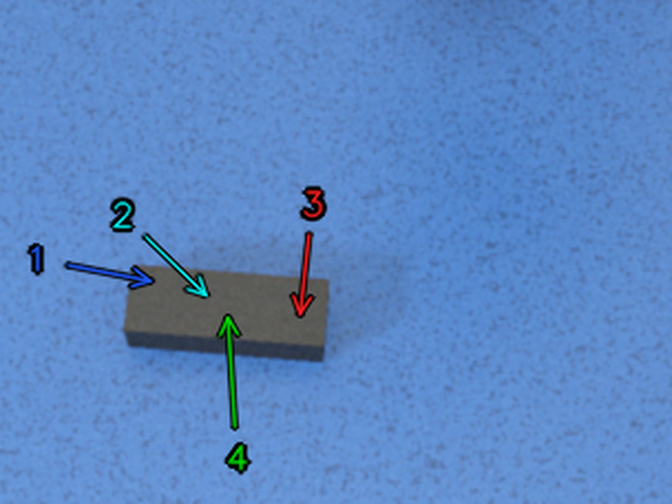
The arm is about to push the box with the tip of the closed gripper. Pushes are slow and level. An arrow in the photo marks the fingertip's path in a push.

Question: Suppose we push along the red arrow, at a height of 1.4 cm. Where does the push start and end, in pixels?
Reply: From (309, 234) to (300, 313)

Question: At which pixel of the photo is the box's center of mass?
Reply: (228, 313)

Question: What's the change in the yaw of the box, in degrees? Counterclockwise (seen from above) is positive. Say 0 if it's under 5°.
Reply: -26
